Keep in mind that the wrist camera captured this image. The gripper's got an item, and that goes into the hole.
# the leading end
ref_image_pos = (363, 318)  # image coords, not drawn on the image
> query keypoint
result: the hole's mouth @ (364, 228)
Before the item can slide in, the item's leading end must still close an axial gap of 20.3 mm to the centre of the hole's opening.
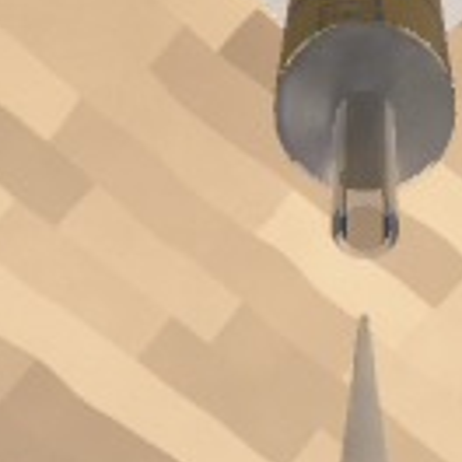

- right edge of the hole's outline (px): (389, 228)
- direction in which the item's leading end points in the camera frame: [0.00, -0.37, 0.93]
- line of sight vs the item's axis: 26°
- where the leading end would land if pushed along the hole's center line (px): (363, 254)

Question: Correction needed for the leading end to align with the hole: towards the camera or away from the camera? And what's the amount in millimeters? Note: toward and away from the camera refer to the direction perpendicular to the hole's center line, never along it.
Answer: 4 mm towards

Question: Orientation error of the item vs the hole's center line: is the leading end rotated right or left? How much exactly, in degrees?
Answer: 0°
